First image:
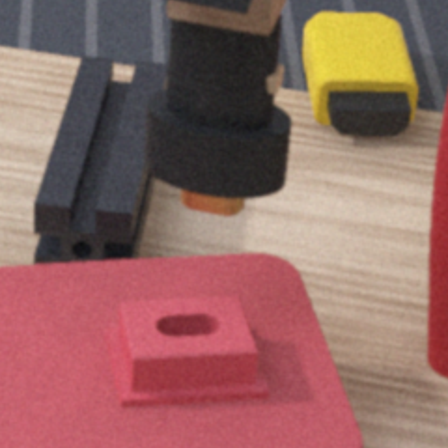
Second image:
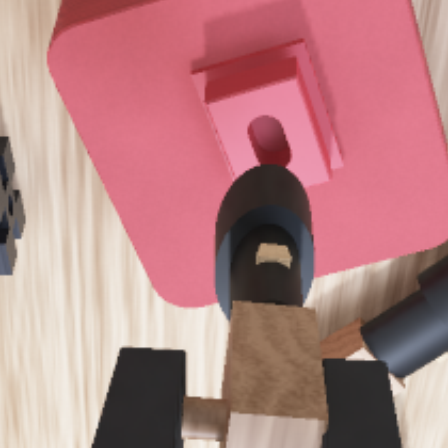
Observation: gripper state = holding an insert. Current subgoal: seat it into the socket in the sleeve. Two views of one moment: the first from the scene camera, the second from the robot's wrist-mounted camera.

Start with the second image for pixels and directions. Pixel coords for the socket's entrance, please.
[269, 143]

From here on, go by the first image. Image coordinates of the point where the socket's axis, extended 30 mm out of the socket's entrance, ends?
[197, 177]

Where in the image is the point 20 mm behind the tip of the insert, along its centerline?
[220, 99]

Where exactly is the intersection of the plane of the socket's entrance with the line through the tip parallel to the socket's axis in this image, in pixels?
[203, 323]

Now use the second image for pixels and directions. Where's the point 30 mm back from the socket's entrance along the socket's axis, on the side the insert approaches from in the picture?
[269, 241]

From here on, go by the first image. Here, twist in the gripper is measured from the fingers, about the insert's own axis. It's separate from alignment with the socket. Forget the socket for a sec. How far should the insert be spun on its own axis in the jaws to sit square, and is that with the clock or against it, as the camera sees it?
5 degrees against the clock

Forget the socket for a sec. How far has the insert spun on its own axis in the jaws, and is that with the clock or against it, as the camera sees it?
5 degrees with the clock

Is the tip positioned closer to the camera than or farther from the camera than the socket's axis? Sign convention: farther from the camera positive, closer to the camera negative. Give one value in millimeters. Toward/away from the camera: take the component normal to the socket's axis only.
1

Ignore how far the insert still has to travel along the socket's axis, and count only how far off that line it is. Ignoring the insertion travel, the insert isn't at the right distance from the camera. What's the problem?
It's too far from the camera.

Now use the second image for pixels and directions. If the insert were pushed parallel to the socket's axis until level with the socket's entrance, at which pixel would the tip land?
[262, 129]

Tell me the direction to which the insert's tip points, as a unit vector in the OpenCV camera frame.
[-0.05, -0.69, 0.72]

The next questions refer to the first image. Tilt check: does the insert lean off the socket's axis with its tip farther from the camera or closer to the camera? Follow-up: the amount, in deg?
1 degree farther

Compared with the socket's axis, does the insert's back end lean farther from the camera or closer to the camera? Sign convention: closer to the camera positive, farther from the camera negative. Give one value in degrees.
1

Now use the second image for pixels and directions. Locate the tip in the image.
[262, 208]

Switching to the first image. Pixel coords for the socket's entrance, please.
[187, 325]

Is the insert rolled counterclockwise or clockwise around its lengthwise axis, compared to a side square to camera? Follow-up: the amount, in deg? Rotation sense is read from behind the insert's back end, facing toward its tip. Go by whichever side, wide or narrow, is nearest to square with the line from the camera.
13 degrees clockwise

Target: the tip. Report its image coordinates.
[212, 203]

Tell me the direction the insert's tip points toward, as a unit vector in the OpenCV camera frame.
[-0.03, 0.81, 0.59]

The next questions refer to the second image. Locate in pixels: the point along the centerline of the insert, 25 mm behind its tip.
[265, 302]

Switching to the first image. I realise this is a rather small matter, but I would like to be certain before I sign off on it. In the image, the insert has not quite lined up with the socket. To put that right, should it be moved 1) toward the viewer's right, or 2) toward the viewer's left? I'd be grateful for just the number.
2

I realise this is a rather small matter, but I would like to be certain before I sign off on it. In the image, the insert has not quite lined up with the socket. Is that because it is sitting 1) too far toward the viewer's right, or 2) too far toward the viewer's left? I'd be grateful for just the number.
1

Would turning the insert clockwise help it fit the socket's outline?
No.

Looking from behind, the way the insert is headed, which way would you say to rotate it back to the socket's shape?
Counterclockwise.

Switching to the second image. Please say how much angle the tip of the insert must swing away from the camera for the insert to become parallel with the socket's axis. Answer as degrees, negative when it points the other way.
0

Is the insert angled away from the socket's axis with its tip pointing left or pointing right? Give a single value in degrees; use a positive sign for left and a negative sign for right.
1

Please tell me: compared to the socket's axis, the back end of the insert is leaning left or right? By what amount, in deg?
1 degree right

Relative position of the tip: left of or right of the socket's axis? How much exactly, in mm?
1 mm left
